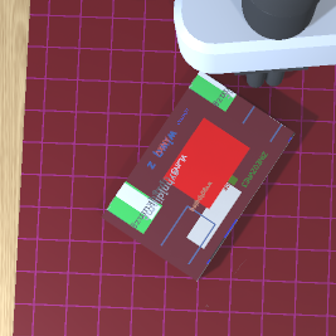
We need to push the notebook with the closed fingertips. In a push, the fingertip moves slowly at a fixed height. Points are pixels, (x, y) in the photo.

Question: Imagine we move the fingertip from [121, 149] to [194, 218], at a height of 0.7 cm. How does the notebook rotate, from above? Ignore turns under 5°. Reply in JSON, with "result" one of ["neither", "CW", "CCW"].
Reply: {"result": "CCW"}
